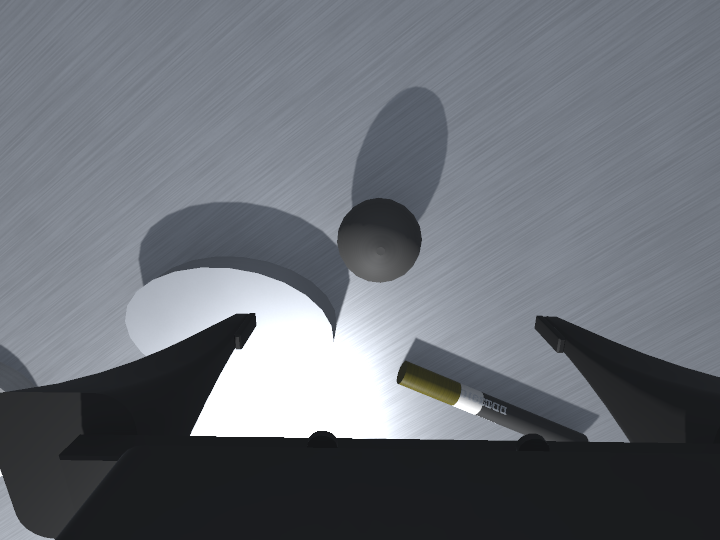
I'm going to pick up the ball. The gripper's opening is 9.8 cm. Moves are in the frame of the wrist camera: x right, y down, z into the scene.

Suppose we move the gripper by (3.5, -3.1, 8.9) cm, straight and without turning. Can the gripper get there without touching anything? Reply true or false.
false

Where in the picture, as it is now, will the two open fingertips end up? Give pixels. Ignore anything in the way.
(357, 247) and (526, 248)

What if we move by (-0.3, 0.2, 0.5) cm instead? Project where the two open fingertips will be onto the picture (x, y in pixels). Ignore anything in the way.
(252, 322) and (520, 324)

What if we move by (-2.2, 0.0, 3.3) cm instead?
(226, 309) and (450, 311)

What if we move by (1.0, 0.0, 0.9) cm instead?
(290, 316) and (551, 318)
